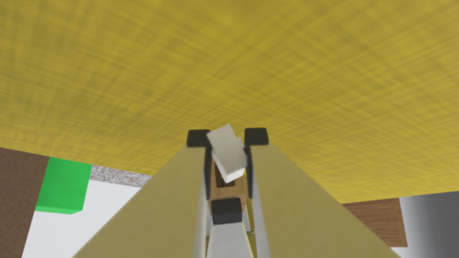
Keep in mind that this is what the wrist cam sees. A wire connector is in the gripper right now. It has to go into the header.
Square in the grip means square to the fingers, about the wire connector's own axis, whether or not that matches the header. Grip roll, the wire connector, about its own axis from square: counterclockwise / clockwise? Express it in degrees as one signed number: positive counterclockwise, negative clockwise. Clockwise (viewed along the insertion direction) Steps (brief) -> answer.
Across its tip, its midline runs from (218, 168) to (235, 160)
Square in the fingers, that would run from (217, 164) to (236, 163)
So it's rolled about 24° counterclockwise
Answer: 24
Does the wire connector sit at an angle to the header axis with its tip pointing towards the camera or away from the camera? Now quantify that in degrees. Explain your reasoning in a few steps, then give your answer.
Tip at (227, 164)
20 mm back along its center line: (227, 151)
If it were straight, that would be at (226, 136)
The difference has a component of 13.5 px towards the camera
At about 2.66 px/mm, that's 13.5 / 2.66 = 5.1 mm
Its tail end leans asin(5.1 / 20) = 15° that way, so its tip points away from the camera
Answer: 15° away
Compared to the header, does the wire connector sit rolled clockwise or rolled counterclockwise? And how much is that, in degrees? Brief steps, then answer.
Across its tip, its midline runs from (218, 168) to (235, 160)
Matched to the header, that would run from (217, 165) to (236, 163)
So it's rolled about 20° counterclockwise
Answer: 20° counterclockwise
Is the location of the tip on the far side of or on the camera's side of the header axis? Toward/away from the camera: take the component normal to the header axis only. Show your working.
Tip at (227, 164), header at (224, 172)
Gap along the axis ≈ 13.5 mm
Pushed straight in, it lands at (227, 178)
Its miss has a component of 6.2 px towards the camera
Scale that way ≈ 2.16 px/mm
Offset = 6.2 / 2.16 = 2.9 mm
Answer: camera's side
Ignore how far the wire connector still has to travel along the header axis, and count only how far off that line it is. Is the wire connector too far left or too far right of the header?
right
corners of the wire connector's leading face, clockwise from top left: (211, 153), (228, 145), (243, 175), (225, 183)
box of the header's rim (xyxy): [213, 157, 235, 188]
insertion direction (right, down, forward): [0.01, 0.54, 0.84]
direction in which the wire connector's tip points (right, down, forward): [-0.01, 0.31, 0.95]
